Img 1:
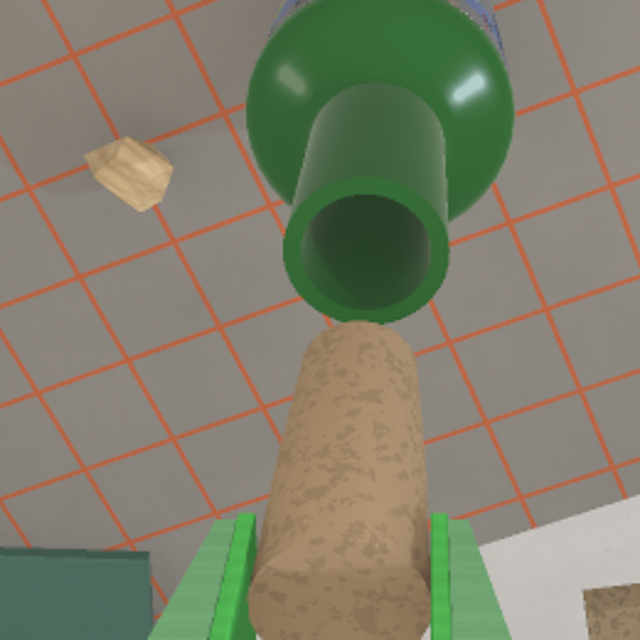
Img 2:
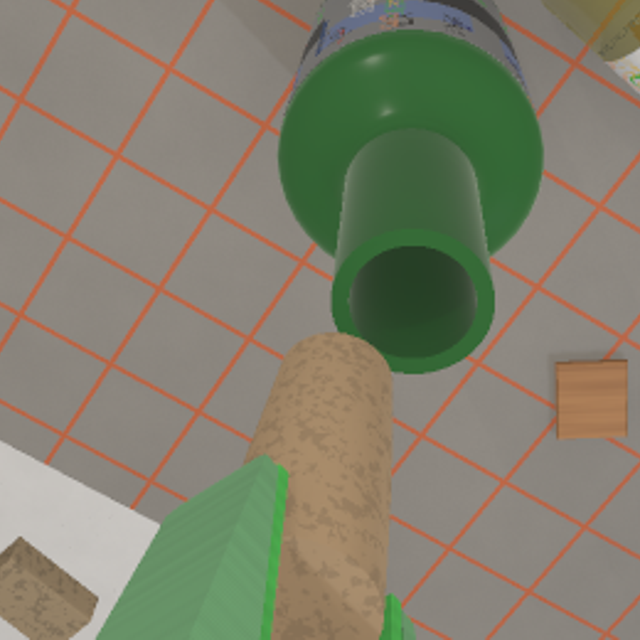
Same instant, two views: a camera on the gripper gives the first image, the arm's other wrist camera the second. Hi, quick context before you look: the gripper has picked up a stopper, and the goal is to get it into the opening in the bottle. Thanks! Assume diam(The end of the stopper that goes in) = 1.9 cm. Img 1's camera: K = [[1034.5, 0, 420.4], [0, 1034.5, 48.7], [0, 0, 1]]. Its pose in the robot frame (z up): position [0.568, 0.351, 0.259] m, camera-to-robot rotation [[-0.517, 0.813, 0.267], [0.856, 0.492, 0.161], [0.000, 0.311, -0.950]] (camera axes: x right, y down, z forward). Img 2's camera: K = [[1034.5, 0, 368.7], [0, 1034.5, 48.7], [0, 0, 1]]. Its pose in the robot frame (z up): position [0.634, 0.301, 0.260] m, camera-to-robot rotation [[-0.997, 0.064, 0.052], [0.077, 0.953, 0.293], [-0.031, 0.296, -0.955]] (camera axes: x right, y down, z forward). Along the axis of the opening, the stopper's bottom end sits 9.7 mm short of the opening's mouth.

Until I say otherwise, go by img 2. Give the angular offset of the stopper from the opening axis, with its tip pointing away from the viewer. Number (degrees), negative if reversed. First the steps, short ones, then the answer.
If it were straight, the stopper would be seen about 35° from end-on
It's seen about 38° from end-on
Its rear end leans 38 - 35 = 3° away from the viewer, so its tip points toward the viewer
Answer: -3

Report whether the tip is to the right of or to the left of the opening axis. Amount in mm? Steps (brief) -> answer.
Tip at (335, 381), opening at (412, 303)
Gap along the axis ≈ 9.7 mm
Pushed straight in, it lands at (339, 342)
Its miss has a component of 71.3 px to the left
Scale that way ≈ 6.59 px/mm
Offset = 71.3 / 6.59 = 10.8 mm
Answer: 10.8 mm left

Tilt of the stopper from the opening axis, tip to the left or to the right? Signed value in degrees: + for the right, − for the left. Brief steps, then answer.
Tip at (335, 381)
30 mm back along its center line: (304, 544)
If it were straight, that would be at (319, 536)
The difference has a component of 15.5 px to the left
At about 8.57 px/mm, that's 15.5 / 8.57 = 1.8 mm
Its rear end leans asin(1.8 / 30) = 3° that way, so its tip points to the right
Answer: 3

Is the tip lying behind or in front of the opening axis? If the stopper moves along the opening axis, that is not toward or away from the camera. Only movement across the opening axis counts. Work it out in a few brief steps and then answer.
Img 2: tip at (335, 381), opening at (412, 303)
Img 1: tip at (359, 368), opening at (366, 253)
Let g be the gap along the axis, d the offset away from img 2's camera, and s the offset to the right in img 2
s ≈ -10.8 mm
In img 2 it looks 10.8 mm out along the axis: 0.52 g + 0.86 d + 0.06 s = 10.8
In img 1 it looks 0.7 mm across the axis (right is positive): 0.85 d + 0.52 s = 0.7
Solving: g = 9.7 mm, d = 7.4 mm
Answer: behind
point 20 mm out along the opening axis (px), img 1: (358, 329)
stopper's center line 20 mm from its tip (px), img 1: (350, 474)
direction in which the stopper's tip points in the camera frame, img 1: [0.00, -0.38, 0.92]
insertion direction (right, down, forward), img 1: [0.00, -0.31, 0.95]
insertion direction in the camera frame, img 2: [0.03, -0.30, 0.95]
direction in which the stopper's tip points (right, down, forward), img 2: [0.09, -0.34, 0.94]
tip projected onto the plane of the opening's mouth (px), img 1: (363, 329)

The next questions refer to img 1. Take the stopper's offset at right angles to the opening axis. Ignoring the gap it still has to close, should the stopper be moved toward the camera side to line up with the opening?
Yes

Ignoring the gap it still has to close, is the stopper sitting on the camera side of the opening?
No
